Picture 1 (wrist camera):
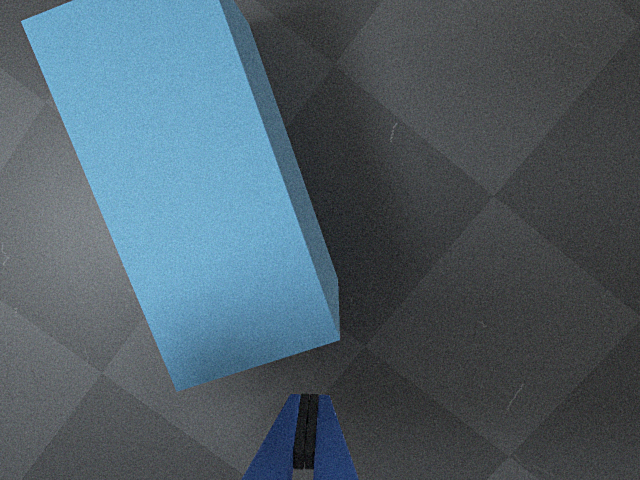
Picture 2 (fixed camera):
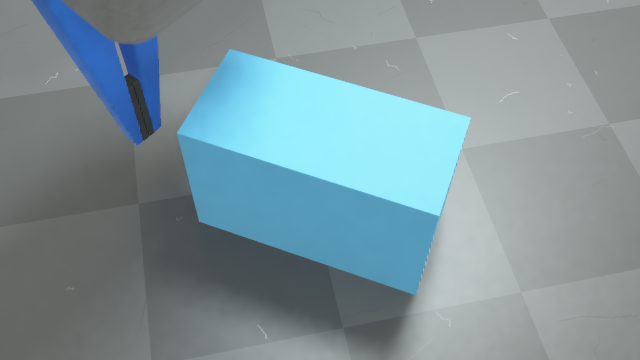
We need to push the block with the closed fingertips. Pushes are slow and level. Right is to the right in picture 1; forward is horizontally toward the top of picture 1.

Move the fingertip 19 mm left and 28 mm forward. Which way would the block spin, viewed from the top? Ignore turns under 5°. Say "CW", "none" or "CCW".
CW
